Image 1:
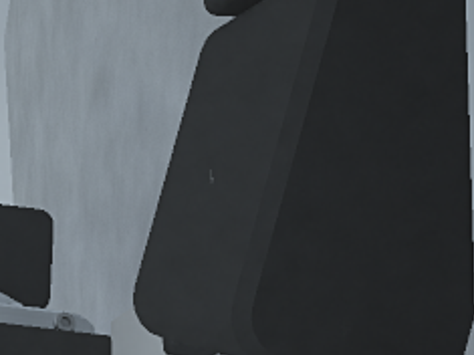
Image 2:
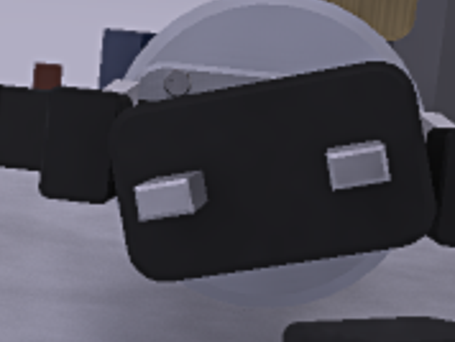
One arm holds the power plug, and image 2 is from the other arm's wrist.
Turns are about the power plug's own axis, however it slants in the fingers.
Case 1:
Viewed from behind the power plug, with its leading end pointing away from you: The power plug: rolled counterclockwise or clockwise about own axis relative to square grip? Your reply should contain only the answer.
Clockwise
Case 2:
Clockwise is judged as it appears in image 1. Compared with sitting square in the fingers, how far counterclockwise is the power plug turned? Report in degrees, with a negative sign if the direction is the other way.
-16.6
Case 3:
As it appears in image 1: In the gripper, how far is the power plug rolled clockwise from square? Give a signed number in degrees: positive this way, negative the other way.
16.6
